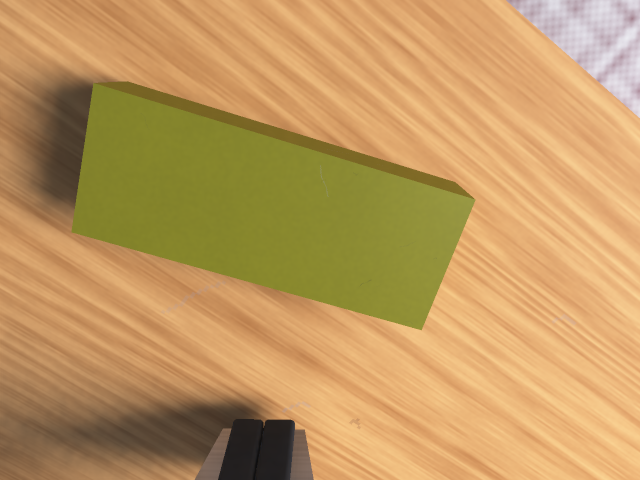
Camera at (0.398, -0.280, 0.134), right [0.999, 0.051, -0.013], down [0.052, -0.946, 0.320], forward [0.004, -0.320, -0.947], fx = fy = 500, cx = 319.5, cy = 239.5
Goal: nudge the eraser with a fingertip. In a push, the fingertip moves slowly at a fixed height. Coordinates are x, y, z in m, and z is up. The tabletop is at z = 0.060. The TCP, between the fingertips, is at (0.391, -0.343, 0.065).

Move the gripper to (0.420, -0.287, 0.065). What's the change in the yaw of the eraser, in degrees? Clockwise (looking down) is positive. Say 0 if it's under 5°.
-53

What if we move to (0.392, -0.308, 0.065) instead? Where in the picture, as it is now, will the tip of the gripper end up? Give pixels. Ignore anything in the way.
(279, 265)

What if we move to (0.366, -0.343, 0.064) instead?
(124, 444)
